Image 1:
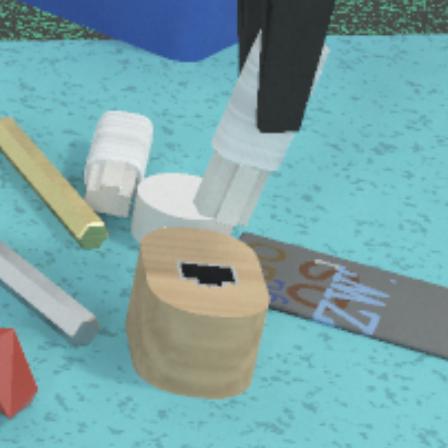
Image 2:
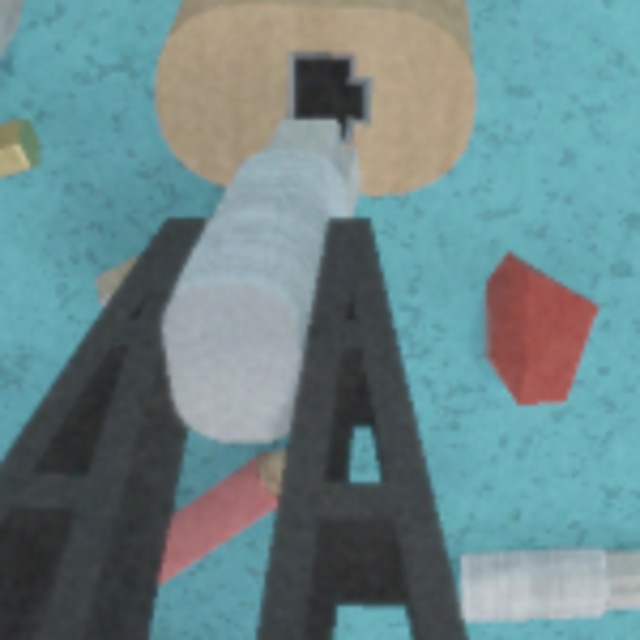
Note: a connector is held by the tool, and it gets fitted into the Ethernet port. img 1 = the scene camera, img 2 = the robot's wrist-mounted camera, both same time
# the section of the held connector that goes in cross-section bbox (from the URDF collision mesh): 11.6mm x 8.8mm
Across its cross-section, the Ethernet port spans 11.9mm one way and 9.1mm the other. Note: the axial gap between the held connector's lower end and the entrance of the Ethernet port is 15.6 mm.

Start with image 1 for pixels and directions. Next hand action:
Tilt the connector's tail end 11° left and 7° closer to the camera, pivoting on its tip. Turn it 6° clockwise, as seen from its tail end. Then slide it straight in.

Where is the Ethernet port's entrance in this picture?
[207, 272]

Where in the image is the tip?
[219, 214]

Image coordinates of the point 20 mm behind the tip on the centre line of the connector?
[252, 138]

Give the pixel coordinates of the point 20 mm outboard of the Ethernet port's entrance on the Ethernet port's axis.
[223, 198]

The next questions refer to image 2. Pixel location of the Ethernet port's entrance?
[320, 99]

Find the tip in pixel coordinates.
[312, 166]

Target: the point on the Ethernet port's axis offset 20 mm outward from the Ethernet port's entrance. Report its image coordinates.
[310, 187]

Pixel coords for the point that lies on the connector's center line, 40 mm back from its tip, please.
[246, 333]

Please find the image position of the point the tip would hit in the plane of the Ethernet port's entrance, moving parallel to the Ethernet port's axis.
[320, 99]

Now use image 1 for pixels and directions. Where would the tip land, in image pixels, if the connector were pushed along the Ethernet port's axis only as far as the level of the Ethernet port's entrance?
[206, 272]

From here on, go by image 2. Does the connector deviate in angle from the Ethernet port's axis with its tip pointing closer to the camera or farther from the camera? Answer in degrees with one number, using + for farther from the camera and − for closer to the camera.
12

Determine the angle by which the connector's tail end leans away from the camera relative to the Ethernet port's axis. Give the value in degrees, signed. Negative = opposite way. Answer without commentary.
-12
